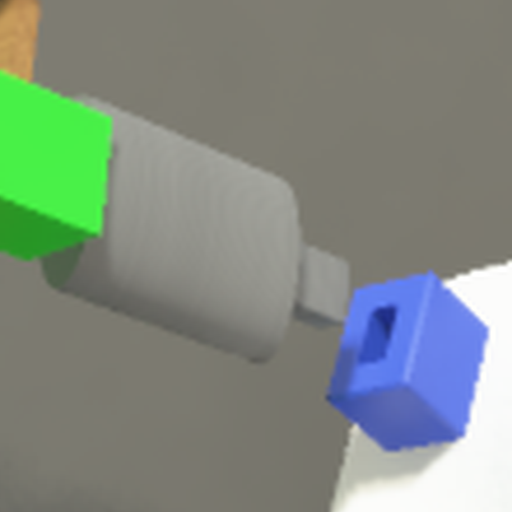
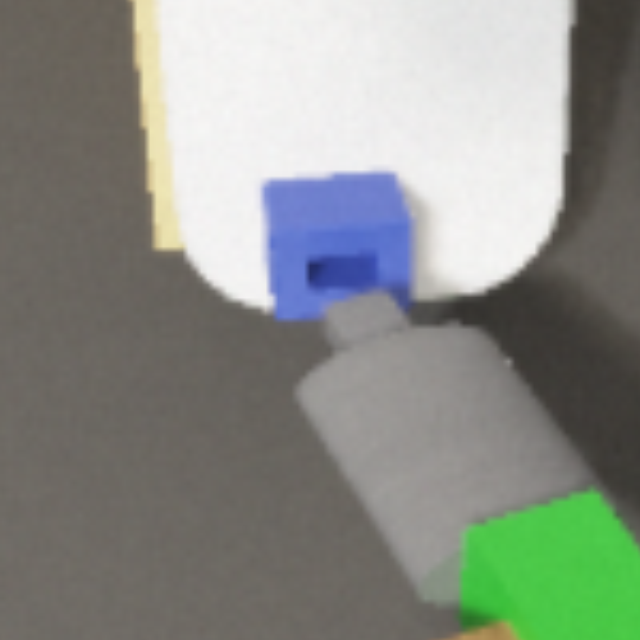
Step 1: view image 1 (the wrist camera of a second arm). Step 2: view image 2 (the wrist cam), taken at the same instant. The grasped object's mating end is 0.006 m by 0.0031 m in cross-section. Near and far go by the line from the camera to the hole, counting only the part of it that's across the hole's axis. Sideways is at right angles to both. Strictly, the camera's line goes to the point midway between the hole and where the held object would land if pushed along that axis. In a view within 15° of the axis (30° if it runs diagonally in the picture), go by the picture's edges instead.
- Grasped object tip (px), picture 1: (337, 296)
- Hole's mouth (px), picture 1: (378, 334)
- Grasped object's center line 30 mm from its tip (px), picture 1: (83, 195)
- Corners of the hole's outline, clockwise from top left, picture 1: (371, 309), (399, 303), (384, 360), (356, 366)
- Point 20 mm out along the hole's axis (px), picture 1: (244, 212)
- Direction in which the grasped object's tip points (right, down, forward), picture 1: [0.73, 0.36, 0.59]
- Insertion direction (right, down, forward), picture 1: [0.61, 0.61, 0.50]
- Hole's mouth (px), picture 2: (343, 271)
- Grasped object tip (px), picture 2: (353, 309)
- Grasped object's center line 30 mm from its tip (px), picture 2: (516, 541)
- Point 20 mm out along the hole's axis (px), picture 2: (378, 401)
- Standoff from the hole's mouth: 6 mm
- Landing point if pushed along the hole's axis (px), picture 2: (343, 271)
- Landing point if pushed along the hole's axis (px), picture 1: (378, 334)

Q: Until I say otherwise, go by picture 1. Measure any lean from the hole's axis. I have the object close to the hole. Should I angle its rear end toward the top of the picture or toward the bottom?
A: Top

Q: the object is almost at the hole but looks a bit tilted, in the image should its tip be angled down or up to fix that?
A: its tip should be angled down.

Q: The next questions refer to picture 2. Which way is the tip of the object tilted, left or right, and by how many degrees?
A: Left, 14 degrees

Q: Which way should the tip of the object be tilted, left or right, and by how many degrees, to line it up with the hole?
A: Right, 14 degrees
